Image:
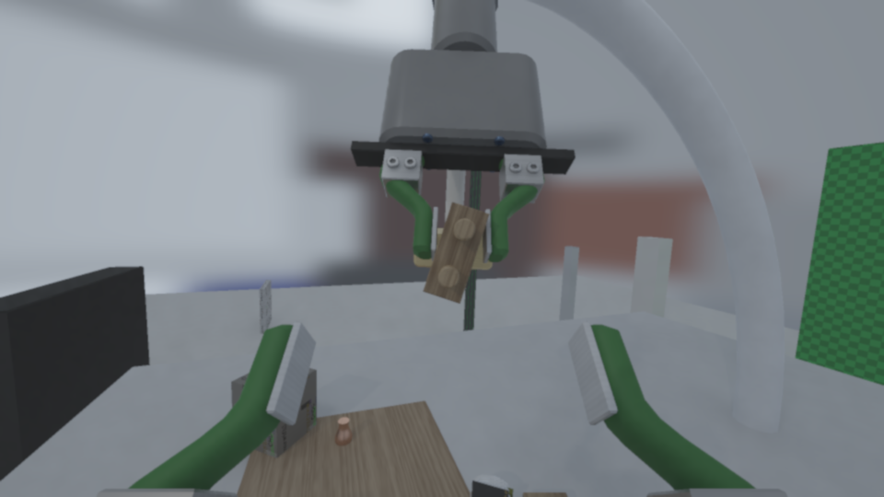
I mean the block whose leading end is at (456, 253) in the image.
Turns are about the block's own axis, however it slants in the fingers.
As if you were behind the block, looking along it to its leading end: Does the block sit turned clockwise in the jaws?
No
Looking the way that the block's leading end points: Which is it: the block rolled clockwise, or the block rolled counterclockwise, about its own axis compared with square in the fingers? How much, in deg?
Counterclockwise, 16°
